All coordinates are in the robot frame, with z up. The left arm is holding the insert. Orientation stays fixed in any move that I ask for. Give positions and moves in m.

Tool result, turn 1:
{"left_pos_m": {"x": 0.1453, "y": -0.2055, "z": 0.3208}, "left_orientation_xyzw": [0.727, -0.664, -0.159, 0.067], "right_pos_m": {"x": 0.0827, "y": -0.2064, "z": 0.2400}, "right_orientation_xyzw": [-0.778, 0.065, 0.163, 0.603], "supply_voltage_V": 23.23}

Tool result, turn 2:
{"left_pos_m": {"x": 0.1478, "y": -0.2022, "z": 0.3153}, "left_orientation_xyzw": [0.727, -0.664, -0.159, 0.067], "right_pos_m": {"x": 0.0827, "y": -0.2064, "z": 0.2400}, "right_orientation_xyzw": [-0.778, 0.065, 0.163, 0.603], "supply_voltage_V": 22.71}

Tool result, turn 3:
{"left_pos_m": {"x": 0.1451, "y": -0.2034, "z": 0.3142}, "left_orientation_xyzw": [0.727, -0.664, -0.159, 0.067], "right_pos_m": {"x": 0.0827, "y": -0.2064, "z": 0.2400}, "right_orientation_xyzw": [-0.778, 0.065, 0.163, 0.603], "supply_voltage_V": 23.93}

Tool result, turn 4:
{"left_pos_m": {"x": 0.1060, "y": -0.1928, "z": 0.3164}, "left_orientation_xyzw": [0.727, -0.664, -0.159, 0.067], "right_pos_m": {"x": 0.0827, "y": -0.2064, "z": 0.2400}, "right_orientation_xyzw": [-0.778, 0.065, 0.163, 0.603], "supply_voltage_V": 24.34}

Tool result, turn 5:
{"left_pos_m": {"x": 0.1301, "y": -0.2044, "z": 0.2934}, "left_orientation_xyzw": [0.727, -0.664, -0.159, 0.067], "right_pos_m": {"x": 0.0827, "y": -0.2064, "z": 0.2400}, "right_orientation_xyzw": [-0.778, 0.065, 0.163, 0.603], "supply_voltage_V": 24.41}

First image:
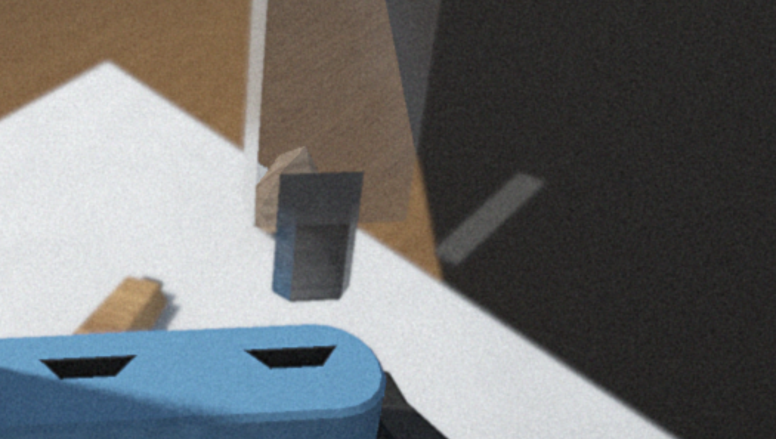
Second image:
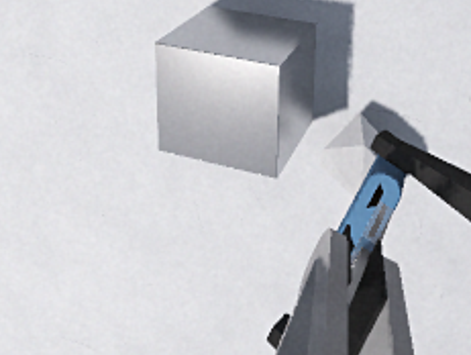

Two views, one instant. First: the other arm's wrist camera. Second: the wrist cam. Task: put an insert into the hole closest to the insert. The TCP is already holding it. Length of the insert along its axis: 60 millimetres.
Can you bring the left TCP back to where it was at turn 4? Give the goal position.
{"x": 0.1060, "y": -0.1928, "z": 0.3164}
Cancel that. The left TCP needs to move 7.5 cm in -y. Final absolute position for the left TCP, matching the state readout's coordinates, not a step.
{"x": 0.1301, "y": -0.2794, "z": 0.2934}
